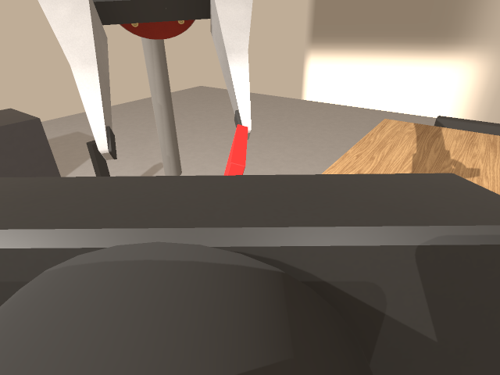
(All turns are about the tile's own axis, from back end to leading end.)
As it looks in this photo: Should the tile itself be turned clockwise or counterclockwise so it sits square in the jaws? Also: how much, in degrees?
counterclockwise, 17°

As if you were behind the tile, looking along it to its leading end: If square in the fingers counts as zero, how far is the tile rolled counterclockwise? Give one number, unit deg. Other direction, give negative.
-17
